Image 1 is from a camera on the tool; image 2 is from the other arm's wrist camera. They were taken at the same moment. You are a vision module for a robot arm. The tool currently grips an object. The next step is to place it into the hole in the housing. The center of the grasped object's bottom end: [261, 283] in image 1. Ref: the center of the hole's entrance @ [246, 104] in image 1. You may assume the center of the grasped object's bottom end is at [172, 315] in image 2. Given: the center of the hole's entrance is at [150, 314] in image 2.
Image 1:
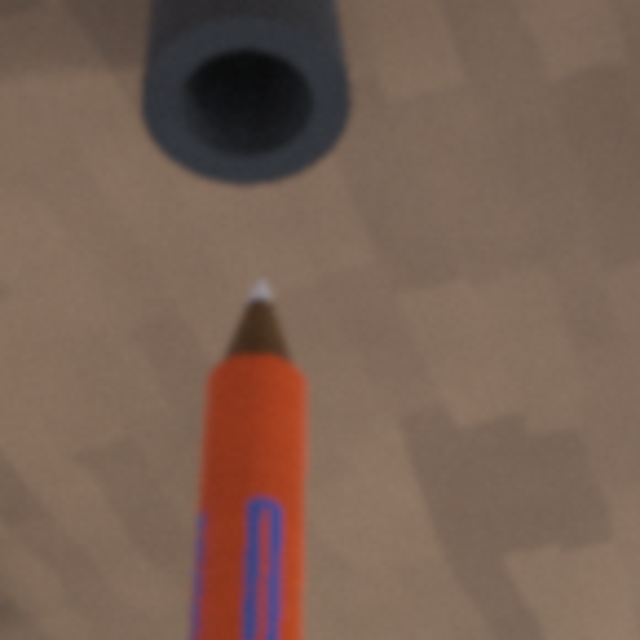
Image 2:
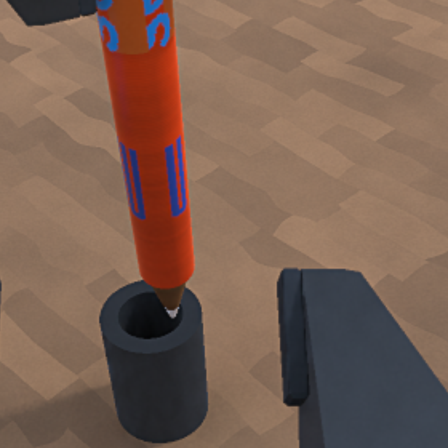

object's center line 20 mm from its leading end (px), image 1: [255, 416]
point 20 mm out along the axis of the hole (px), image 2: [141, 248]
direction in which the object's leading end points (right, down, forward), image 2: [0.10, 0.58, 0.81]
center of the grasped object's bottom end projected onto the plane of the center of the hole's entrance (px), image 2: [177, 362]
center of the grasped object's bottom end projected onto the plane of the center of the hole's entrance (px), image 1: [258, 214]
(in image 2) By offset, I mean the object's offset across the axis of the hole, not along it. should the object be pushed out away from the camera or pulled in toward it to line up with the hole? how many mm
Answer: pushed out away from the camera, 15.2 mm
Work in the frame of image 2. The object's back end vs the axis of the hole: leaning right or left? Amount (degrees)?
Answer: 1° left
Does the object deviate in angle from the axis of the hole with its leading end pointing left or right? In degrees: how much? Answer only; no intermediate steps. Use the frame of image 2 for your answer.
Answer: 1° right
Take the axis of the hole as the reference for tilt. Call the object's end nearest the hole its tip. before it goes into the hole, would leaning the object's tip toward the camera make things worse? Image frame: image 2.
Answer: no
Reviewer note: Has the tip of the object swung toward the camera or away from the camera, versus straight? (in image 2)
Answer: The tip has swung 8° away from the camera.
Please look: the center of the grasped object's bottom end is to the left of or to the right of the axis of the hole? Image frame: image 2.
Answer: right
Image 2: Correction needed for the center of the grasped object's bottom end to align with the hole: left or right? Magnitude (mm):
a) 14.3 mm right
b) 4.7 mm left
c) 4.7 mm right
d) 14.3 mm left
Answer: b
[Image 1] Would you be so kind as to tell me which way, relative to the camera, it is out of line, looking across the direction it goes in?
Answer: Away from the camera
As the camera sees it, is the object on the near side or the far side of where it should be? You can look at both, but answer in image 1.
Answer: the far side
